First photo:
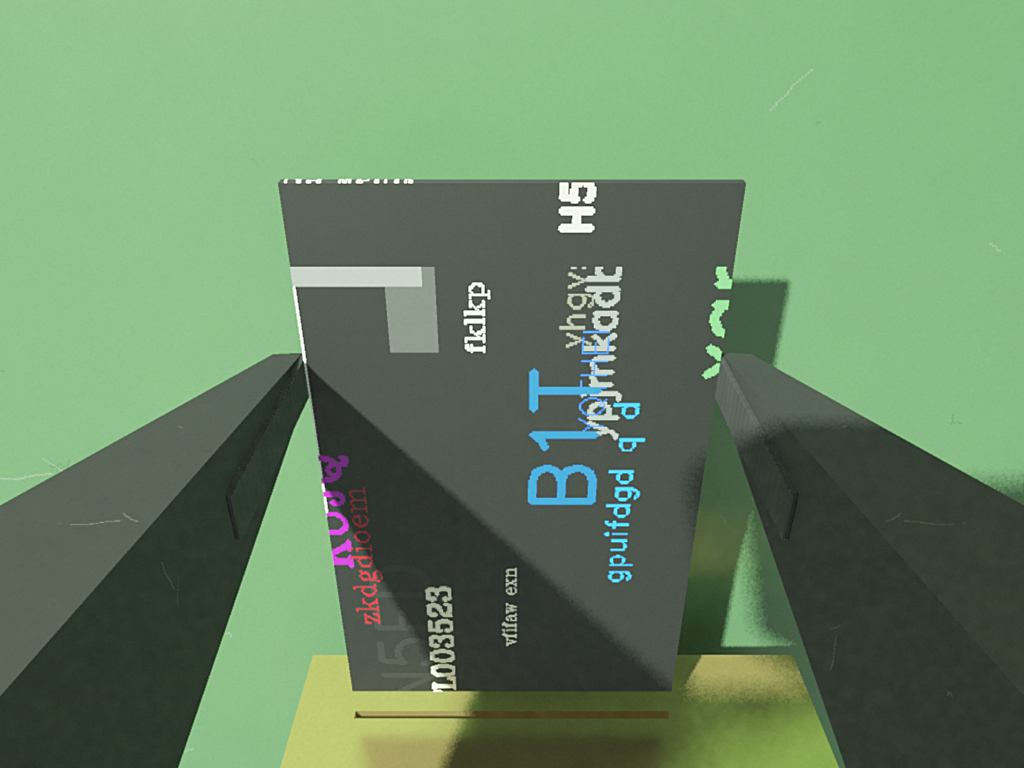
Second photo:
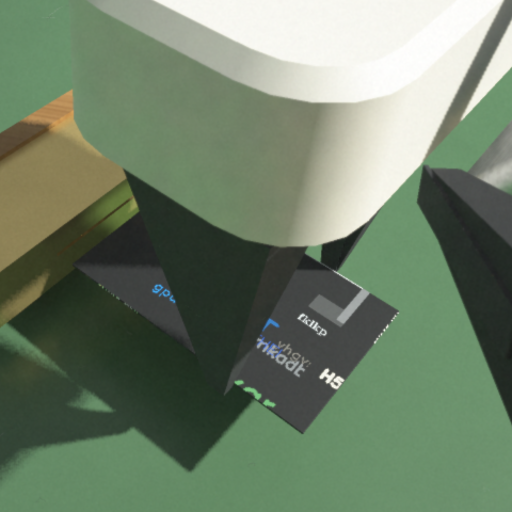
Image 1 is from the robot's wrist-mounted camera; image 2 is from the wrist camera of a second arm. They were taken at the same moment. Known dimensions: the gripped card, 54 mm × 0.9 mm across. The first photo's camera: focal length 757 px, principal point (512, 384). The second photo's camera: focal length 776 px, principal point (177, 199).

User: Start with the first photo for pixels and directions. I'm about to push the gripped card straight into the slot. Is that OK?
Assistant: Yes. It's lined up and straight, so slide it straight in.
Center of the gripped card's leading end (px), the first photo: (511, 690)
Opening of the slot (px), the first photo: (512, 714)
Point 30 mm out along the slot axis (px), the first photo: (512, 584)
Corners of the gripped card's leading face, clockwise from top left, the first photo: (361, 687), (662, 687), (663, 692), (360, 692)
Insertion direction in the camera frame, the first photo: [0.00, 0.88, 0.48]
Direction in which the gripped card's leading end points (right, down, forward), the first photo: [0.00, 0.88, 0.48]
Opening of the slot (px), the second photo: (116, 209)
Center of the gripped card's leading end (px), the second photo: (130, 218)
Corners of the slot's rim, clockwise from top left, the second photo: (59, 251), (167, 168), (167, 171), (59, 255)
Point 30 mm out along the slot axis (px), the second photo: (186, 255)
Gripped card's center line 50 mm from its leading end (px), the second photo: (252, 300)
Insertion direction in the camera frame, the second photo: [-0.77, -0.49, 0.41]
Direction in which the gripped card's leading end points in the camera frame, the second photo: [-0.77, -0.49, 0.41]
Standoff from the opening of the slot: 6 mm
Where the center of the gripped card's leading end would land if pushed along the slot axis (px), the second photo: (116, 209)
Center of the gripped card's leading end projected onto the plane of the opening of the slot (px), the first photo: (511, 714)
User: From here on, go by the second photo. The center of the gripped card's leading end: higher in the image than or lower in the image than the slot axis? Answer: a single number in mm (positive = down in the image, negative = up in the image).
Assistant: 0
